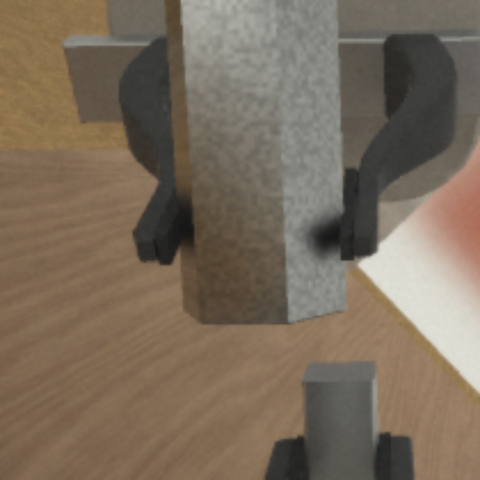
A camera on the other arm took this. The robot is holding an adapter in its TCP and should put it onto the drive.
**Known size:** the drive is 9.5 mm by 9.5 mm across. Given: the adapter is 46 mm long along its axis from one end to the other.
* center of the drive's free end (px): x=340, y=371
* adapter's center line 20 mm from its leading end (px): x=257, y=160
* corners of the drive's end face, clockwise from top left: x=308, y=362, x=376, y=360, x=375, y=380, x=301, y=382
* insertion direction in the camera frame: [0.02, 0.98, 0.18]
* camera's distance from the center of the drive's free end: 11.3 cm
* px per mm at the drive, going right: 7.4
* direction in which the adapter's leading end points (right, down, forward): [0.02, 0.99, 0.15]
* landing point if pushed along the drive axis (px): x=267, y=371
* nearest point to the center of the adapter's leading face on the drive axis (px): x=338, y=310
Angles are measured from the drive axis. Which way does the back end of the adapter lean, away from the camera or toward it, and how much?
Away from the camera, 2.0 degrees.
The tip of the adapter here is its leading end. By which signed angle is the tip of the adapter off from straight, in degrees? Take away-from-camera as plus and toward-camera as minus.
-2.0°
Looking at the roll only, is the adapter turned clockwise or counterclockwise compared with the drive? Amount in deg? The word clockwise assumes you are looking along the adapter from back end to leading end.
23.7° counterclockwise
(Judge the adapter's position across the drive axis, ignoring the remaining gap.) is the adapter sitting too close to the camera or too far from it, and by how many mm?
too far from the camera, 2 mm
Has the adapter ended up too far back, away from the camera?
Yes
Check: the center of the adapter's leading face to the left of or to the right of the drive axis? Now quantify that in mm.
10 mm left
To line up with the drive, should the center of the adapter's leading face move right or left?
right
